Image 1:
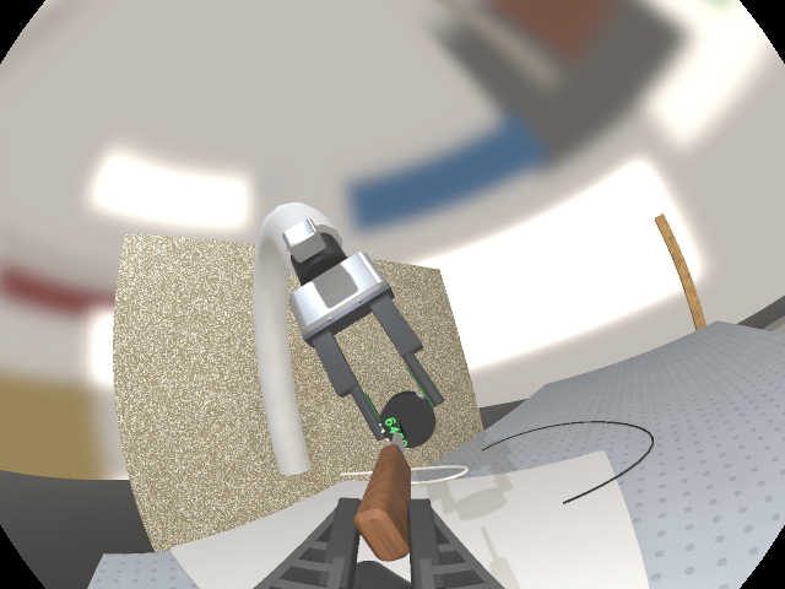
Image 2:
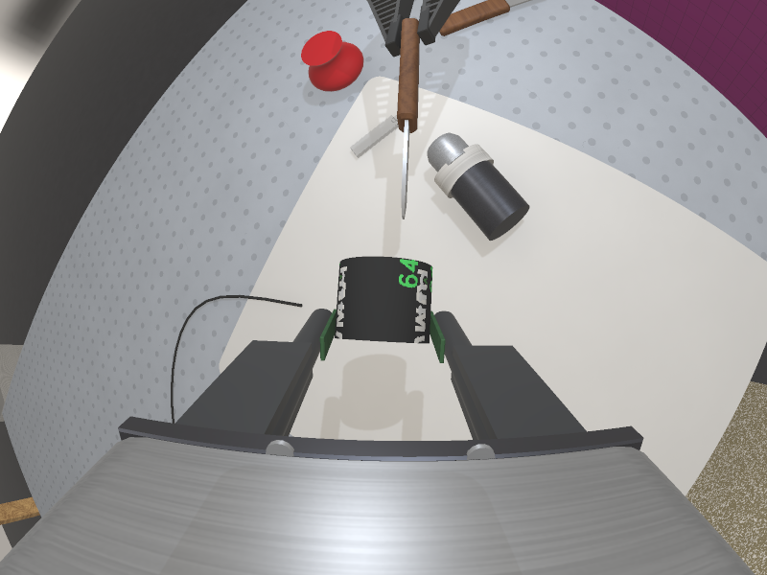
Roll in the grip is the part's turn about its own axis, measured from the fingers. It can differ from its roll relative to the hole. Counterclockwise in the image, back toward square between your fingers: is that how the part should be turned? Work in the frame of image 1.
No
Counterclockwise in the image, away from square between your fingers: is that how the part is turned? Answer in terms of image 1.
Yes
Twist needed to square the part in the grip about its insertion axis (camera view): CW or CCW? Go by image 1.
CW
